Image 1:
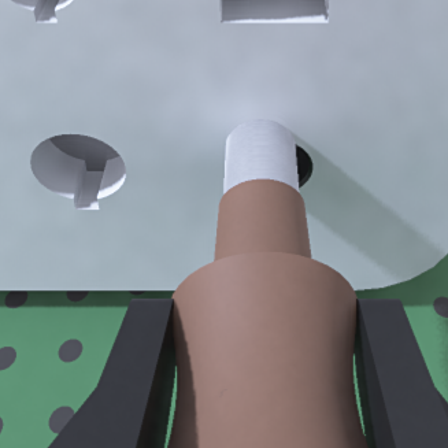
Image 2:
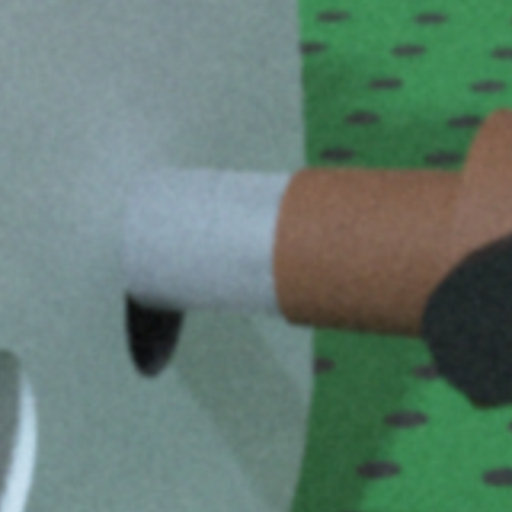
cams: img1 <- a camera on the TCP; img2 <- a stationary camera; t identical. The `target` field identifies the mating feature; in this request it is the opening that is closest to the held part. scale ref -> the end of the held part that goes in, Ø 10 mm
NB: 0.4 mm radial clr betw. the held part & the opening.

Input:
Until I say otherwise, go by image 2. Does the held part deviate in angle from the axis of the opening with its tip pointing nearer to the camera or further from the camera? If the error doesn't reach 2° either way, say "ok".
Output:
ok

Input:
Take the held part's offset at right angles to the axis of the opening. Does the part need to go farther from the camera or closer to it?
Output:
Farther from the camera, by 3.8 mm.

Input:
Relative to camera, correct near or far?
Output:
Far

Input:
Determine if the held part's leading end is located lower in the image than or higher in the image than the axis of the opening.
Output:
Higher

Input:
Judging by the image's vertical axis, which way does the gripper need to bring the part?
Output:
Down

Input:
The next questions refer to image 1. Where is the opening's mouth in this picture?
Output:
[273, 168]

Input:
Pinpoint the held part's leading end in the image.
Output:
[260, 143]

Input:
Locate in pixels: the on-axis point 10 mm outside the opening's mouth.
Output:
[273, 224]

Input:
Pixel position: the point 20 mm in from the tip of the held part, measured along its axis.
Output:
[263, 266]

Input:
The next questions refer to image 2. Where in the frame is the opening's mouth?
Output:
[156, 296]

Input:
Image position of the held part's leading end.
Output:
[146, 237]

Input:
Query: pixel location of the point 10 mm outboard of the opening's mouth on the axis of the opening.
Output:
[286, 308]

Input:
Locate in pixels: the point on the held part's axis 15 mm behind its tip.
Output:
[345, 250]

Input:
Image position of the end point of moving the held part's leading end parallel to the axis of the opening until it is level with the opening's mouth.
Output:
[142, 237]

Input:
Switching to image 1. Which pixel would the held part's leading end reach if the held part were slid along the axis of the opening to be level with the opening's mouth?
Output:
[260, 142]

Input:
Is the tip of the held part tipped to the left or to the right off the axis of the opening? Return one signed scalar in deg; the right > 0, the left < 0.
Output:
-1
